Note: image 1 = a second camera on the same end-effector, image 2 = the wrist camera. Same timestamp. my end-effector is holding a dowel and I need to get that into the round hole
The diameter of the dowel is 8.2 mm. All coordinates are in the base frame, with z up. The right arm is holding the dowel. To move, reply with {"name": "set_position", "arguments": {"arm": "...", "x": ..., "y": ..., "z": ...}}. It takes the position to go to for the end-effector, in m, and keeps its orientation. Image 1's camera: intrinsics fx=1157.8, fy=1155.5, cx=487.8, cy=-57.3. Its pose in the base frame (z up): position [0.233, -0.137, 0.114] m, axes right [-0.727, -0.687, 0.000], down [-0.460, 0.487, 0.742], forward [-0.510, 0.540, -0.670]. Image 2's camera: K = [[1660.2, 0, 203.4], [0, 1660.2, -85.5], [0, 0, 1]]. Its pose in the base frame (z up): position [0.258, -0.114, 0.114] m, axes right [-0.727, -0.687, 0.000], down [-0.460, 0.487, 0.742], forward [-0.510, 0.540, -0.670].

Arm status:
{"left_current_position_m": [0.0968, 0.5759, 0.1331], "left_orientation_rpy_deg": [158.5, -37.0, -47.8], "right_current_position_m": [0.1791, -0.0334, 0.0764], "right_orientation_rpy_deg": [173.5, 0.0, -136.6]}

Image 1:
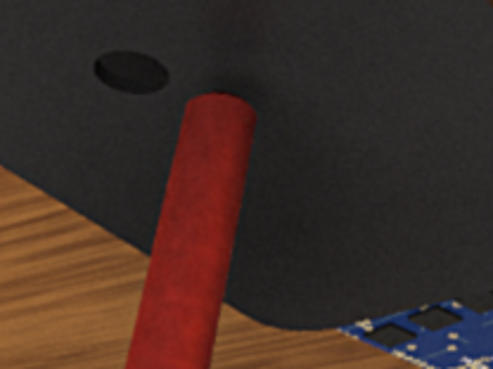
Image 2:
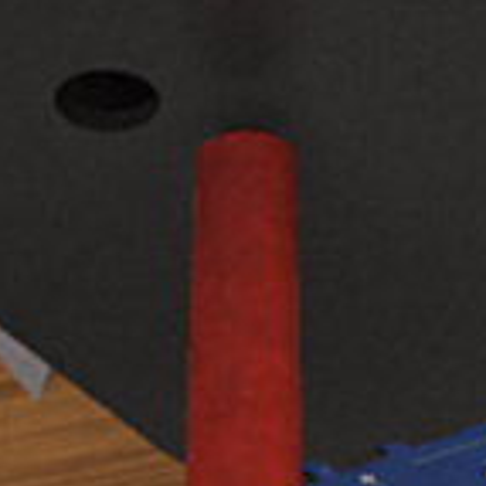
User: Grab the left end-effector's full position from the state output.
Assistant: [0.0968, 0.5759, 0.1331]

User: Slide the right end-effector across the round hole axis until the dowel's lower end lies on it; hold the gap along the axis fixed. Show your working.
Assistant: Now at [0.1791, -0.0334, 0.0764]
Move by [0.0087, 0.0074, 0.0000]
x: 0.1791 + 0.0087 = 0.1878
y: -0.0334 + 0.0074 = -0.0260
z: 0.0764 + 0.0000 = 0.0764
So: {"name": "set_position", "arguments": {"arm": "right", "x": 0.1878, "y": -0.0260, "z": 0.0764}}

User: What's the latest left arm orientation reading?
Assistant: [158.5, -37.0, -47.8]
